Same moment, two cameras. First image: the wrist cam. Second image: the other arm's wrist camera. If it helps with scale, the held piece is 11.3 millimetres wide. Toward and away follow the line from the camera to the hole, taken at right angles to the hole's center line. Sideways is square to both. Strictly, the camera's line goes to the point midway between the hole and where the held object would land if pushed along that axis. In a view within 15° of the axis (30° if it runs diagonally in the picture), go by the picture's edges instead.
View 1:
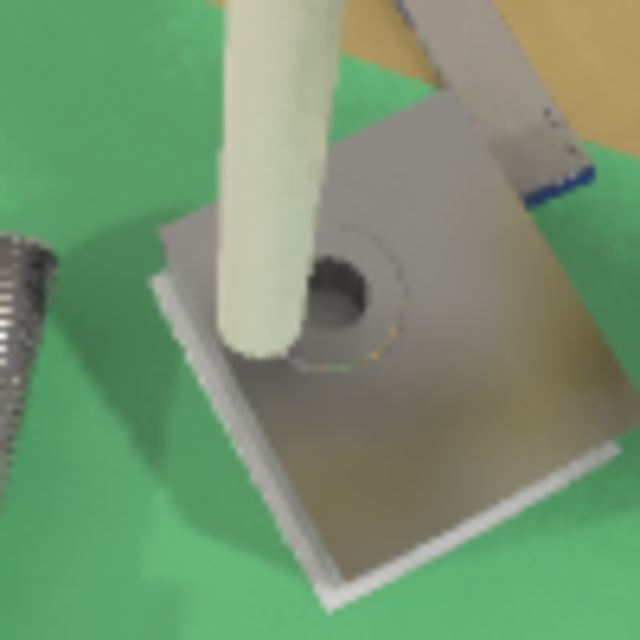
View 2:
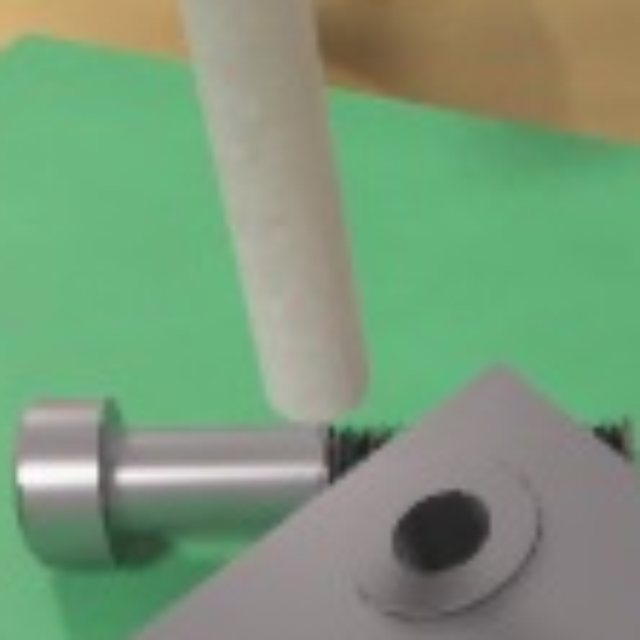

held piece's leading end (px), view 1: [259, 319]
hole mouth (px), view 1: [328, 295]
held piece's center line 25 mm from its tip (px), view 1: [266, 235]
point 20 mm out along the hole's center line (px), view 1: [334, 264]
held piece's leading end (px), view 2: [318, 384]
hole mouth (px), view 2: [441, 531]
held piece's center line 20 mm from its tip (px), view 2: [290, 239]
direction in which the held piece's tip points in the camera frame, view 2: [0.03, 0.57, 0.82]
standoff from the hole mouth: 17 mm
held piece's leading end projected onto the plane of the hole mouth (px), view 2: [372, 487]
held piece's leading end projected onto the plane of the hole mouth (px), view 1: [259, 341]
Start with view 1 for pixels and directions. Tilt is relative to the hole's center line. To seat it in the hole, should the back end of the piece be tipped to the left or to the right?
left
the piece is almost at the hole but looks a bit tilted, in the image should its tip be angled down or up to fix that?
its tip should be angled up.
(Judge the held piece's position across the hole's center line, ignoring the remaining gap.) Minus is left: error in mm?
-10 mm
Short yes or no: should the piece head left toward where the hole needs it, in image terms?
No
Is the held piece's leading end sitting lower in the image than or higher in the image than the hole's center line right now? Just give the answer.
lower
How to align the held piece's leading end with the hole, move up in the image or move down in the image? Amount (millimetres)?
up, 7 mm
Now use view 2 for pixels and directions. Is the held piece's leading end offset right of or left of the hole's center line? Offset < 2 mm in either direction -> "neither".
left
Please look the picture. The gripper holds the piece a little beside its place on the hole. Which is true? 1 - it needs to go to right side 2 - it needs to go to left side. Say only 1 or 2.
1
